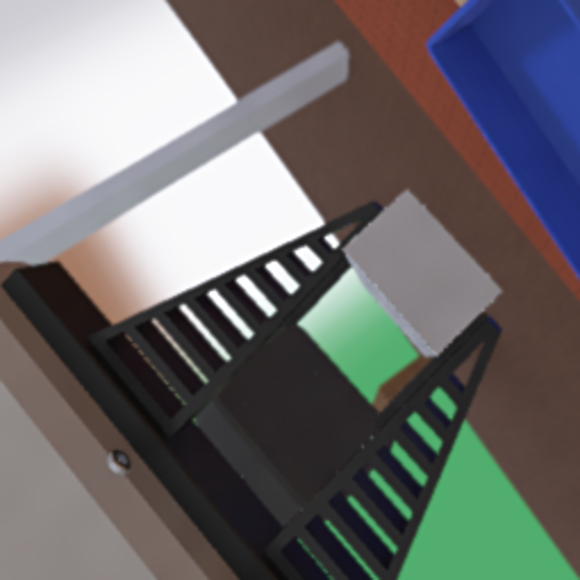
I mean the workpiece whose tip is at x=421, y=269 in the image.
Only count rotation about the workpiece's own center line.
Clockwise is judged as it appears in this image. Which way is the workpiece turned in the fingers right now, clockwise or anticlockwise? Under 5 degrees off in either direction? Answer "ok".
ok
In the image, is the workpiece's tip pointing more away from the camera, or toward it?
toward
